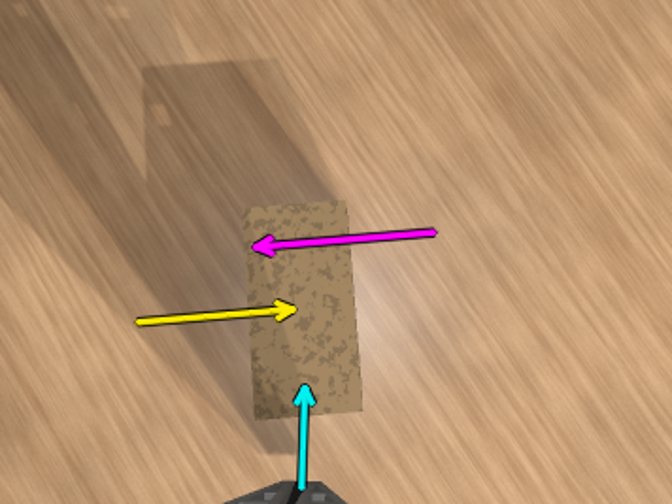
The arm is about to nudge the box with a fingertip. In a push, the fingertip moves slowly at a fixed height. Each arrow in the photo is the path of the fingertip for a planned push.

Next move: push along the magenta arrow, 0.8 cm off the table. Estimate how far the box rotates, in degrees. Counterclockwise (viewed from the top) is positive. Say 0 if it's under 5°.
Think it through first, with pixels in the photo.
The push goes from (433, 232) to (256, 247).
In the photo, it goes mostly left.
The center of mass is at (305, 308).
The push's line passes above the center of mass.
Pushing left, above the center of mass, turns it counterclockwise.
Answer: 54
